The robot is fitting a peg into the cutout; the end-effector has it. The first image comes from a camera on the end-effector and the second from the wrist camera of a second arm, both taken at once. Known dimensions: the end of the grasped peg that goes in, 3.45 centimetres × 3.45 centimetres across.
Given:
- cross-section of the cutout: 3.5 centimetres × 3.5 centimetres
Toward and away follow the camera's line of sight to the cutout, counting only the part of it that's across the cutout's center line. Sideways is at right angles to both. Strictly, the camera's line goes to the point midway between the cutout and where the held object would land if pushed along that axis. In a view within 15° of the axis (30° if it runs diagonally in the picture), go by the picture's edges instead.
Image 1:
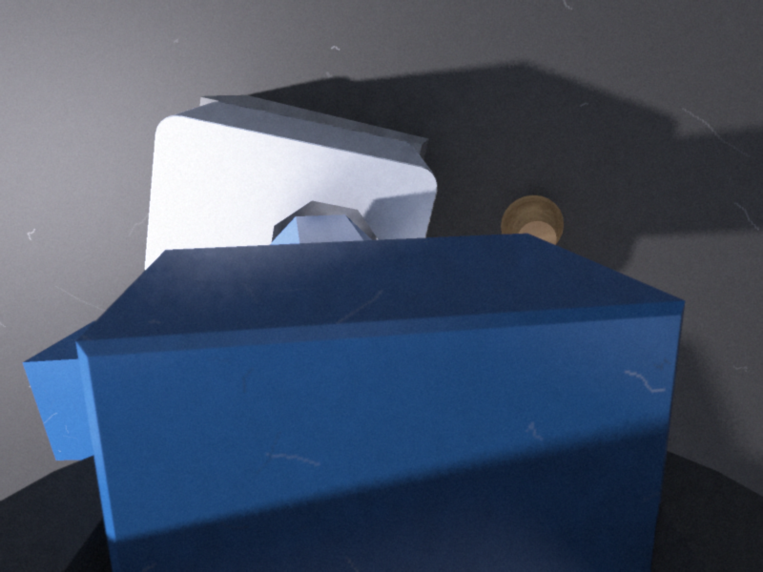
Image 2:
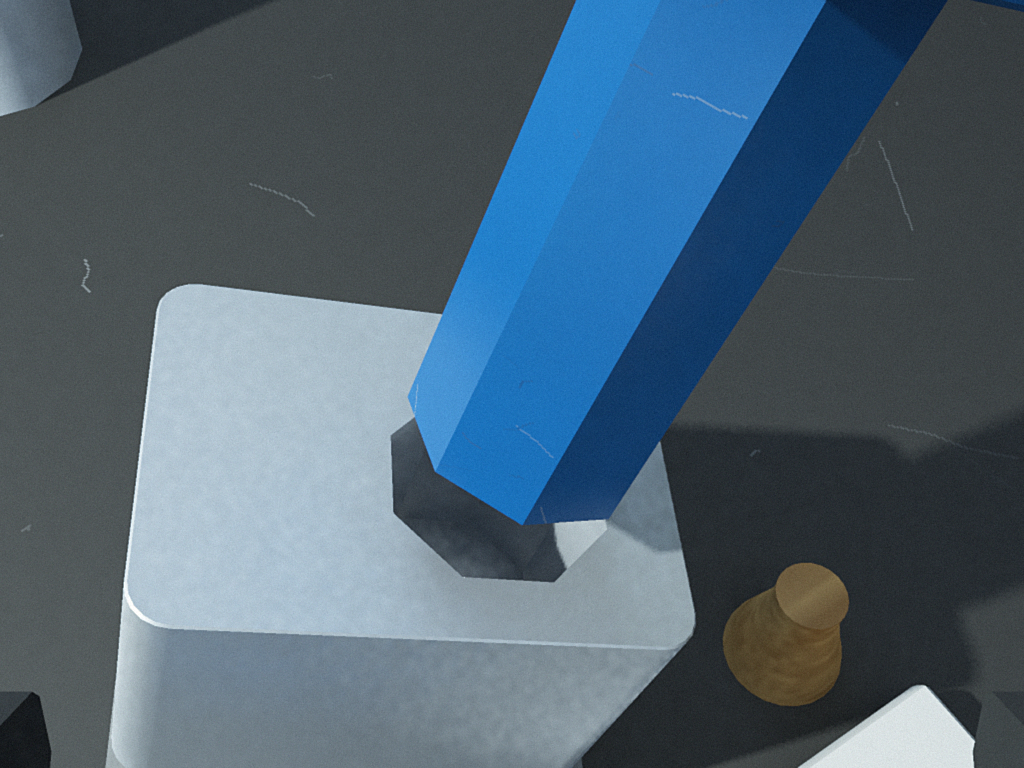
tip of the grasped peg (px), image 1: (323, 273)
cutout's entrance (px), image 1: (324, 257)
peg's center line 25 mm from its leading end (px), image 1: (329, 295)
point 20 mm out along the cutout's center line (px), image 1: (322, 279)
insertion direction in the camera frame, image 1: [-0.06, -0.36, 0.93]
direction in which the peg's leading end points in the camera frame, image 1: [-0.17, -0.25, 0.95]
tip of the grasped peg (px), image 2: (525, 430)
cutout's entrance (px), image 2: (499, 482)
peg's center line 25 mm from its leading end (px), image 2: (590, 310)
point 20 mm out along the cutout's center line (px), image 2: (536, 409)
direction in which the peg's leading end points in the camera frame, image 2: [-0.35, 0.68, 0.64]
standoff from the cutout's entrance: 14.7 mm
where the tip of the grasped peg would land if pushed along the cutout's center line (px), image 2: (498, 482)
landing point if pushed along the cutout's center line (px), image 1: (324, 257)

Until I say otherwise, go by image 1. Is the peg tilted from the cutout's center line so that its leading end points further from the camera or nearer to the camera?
further

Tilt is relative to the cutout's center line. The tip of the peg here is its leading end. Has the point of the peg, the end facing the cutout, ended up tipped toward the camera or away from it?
Away from it

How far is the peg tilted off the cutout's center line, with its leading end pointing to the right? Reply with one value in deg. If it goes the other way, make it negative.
-5

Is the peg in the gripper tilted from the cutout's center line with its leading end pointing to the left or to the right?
left

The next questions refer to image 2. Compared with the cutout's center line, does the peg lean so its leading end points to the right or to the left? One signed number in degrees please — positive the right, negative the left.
-1

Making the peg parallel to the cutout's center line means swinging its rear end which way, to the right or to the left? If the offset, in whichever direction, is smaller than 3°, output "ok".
ok
